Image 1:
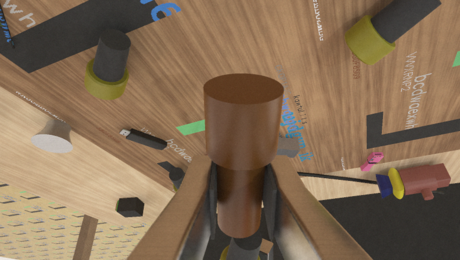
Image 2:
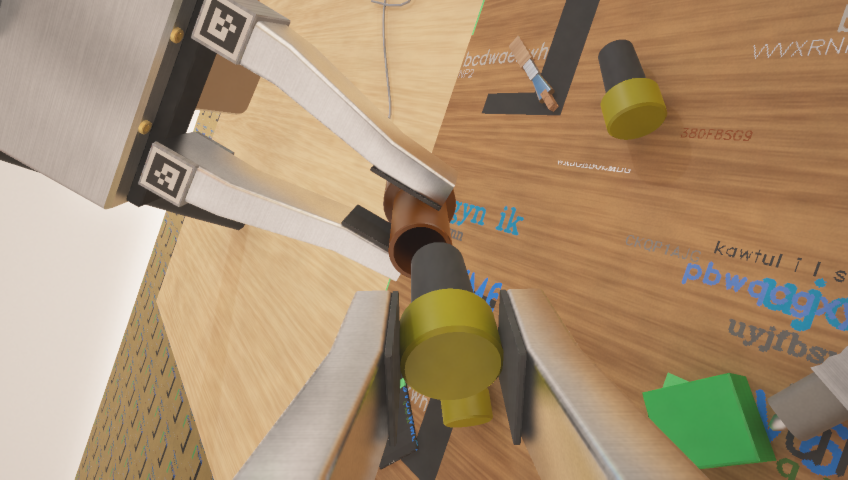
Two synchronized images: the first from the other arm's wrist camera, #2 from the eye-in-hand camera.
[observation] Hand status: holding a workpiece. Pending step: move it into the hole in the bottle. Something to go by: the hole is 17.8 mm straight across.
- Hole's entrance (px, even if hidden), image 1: (238,220)
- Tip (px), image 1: (247,236)
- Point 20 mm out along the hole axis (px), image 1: (238,246)
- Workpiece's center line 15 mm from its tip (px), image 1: (243,251)
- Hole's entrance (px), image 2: (420,252)
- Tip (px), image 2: (437,264)
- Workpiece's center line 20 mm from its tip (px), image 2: (444,308)
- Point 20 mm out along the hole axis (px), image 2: (421,282)
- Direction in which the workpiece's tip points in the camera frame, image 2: [-0.07, -0.55, 0.84]
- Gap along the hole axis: 14.9 mm
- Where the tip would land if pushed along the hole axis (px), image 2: (435,243)
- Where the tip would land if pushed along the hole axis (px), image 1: (248,216)

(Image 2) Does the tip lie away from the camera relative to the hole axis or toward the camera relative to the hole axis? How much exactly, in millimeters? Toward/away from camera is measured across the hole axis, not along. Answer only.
2.9 mm toward

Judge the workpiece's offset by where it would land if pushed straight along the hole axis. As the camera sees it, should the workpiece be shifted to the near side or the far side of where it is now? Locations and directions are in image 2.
the far side

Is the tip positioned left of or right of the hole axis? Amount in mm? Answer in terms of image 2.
4.9 mm right

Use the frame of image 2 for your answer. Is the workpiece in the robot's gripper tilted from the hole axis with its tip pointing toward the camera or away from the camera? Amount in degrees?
9° toward

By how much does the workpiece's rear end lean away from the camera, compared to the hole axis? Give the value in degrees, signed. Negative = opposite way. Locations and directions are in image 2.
9

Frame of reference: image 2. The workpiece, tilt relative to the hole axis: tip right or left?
Left

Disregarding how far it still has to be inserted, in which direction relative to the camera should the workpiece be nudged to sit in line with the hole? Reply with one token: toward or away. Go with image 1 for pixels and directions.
toward

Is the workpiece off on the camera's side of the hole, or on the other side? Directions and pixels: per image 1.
the other side

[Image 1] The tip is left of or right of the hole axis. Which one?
Right

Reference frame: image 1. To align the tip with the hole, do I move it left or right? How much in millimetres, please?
4.8 mm left
